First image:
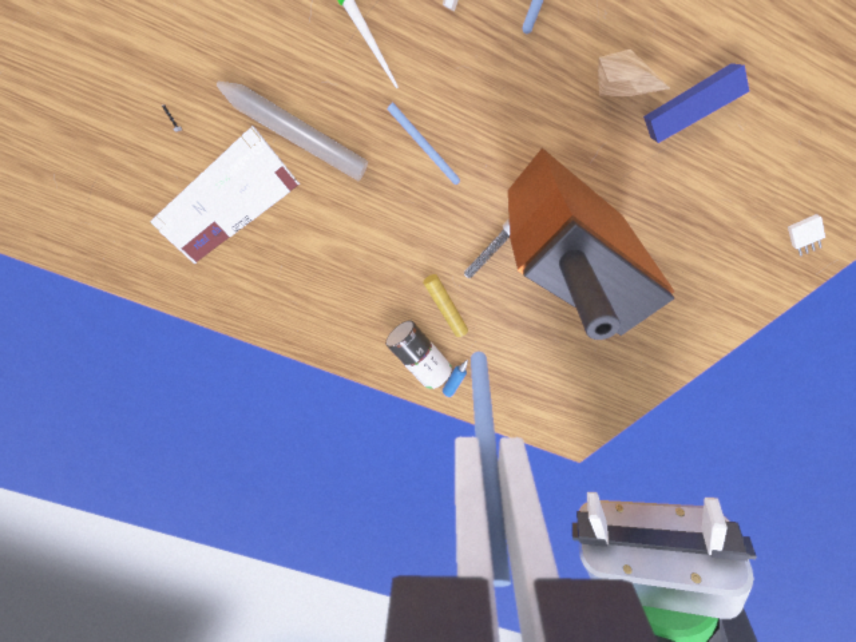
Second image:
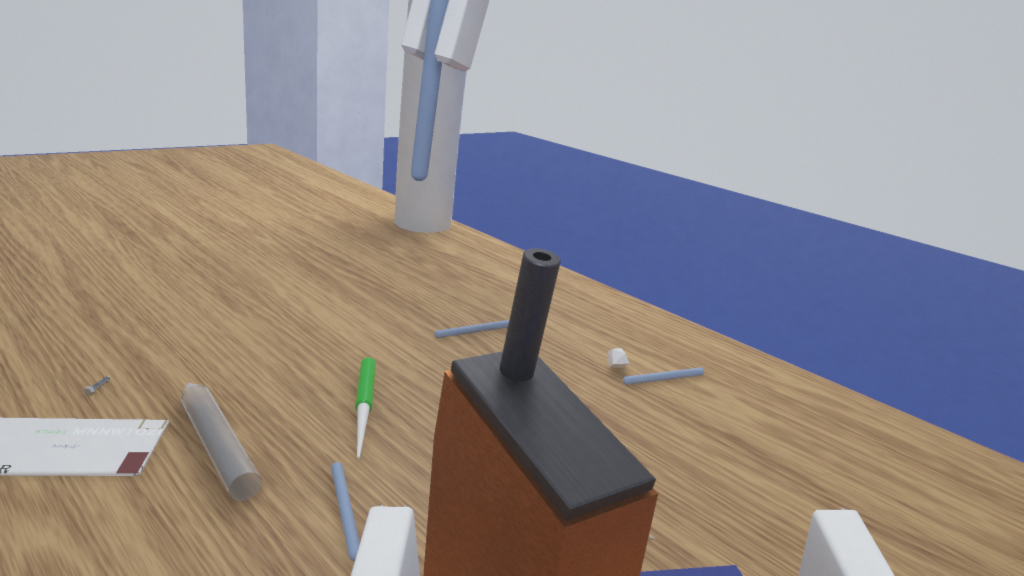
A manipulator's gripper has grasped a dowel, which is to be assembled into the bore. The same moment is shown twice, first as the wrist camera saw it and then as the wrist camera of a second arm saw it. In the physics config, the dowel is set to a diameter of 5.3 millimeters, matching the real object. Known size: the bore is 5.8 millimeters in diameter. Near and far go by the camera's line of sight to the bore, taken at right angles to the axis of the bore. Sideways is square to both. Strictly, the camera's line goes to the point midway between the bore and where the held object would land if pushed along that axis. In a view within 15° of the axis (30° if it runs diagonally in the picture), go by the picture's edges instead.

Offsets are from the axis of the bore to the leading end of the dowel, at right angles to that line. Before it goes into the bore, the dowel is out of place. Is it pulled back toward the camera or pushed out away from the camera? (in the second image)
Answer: Pushed out
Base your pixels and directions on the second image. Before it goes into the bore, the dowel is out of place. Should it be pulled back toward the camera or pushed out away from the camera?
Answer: Pulled back
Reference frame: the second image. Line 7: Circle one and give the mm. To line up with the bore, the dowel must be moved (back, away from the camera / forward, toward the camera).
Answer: Forward, toward the camera, 16.5 mm
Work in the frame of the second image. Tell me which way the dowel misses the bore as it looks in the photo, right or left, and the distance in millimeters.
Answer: Left, 41.3 millimeters
